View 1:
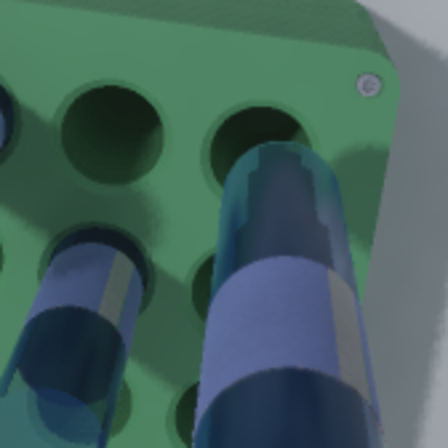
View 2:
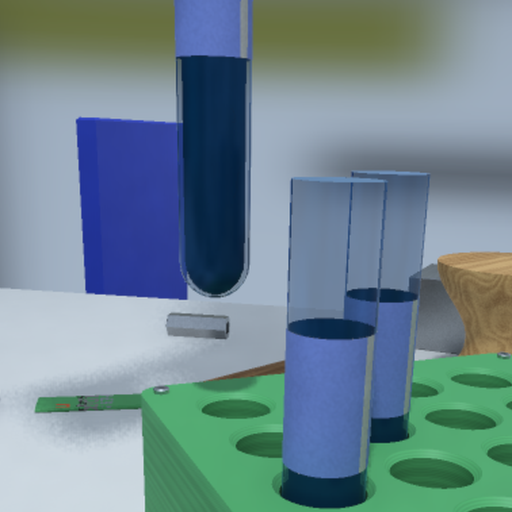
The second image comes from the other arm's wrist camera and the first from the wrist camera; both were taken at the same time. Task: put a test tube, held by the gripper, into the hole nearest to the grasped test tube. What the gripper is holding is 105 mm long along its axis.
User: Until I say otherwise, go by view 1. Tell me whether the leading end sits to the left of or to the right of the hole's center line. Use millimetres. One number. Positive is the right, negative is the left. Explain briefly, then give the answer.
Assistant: Leading end at (280, 182), hole at (261, 158)
Gap along the axis ≈ 27.5 mm
Pushed straight in, it lands at (278, 132)
Its miss has a component of 17.9 px to the right
Scale that way ≈ 5.99 px/mm
Offset = 17.9 / 5.99 = 3.0 mm
=> 3.0
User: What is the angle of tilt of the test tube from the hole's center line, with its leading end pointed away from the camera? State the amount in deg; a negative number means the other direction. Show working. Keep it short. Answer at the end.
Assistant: Leading end at (280, 182)
50 mm back along its center line: (284, 320)
If it were straight, that would be at (288, 323)
The difference has a component of 3.3 px nearer to the camera
At about 8.51 px/mm, that's 3.3 / 8.51 = 0.4 mm
Its tail end leans asin(0.4 / 50) = 0° that way
=> 0
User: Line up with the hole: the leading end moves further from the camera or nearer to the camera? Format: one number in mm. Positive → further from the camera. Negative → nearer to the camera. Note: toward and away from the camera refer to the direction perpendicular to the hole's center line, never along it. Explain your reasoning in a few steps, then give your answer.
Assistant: View 1: leading end at (280, 182), hole at (261, 158)
View 2: leading end at (215, 296), hole at (236, 404)
Let g be the gap along the axis, d the offset away from view 1's camera, and s the offset to the right in view 1
s ≈ 3.0 mm
In view 1 it looks 3.5 mm out along the axis: 0.28 g + 0.96 d - 0.02 s = 3.5
In view 2 it looks 26.0 mm out along the axis: 0.94 g + 0.16 d + 0.29 s = 26.0
Solving: g = 27.5 mm, d = -4.3 mm
=> 4.3
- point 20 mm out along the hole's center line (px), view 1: (261, 196)
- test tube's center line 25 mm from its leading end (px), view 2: (214, 189)
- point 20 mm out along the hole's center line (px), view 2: (236, 327)
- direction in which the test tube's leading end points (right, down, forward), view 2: [-0.02, 0.94, 0.34]
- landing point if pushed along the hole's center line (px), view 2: (215, 404)
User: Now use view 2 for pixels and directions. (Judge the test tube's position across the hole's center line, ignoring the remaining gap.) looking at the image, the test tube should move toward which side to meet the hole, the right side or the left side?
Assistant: the right side
